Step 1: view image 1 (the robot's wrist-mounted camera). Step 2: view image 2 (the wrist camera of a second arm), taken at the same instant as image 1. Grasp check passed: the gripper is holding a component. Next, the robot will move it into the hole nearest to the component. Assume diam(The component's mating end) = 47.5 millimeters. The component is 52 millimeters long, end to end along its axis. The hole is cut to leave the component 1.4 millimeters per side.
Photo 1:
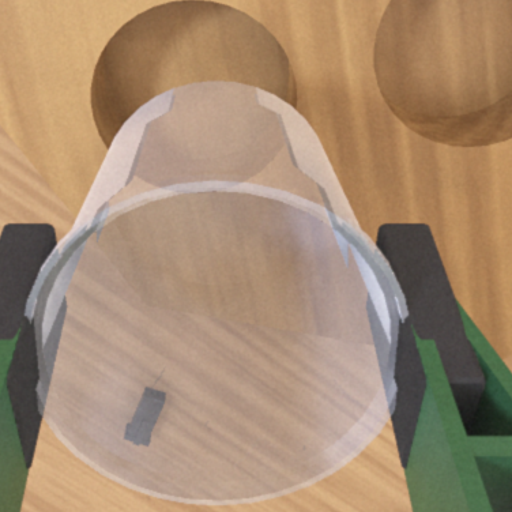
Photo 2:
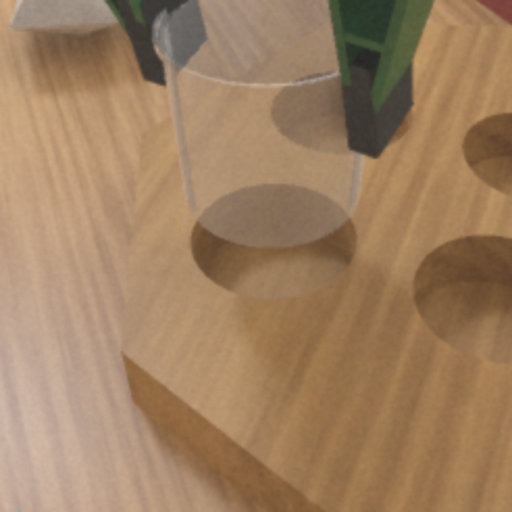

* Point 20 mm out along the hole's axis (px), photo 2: (272, 187)
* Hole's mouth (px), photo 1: (193, 101)
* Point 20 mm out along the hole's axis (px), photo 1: (190, 132)
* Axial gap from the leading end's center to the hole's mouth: 28.9 mm
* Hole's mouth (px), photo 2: (273, 237)
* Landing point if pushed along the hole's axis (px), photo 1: (216, 134)
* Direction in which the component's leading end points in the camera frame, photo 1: [0.00, -0.32, 0.95]

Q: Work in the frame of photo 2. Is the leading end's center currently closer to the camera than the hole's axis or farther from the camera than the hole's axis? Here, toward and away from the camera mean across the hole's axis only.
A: Closer
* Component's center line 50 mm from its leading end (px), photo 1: (216, 349)
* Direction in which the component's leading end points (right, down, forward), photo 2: [0.01, 0.61, 0.79]
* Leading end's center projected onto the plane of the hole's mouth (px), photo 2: (274, 262)
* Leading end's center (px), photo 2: (272, 187)
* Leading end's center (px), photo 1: (216, 188)
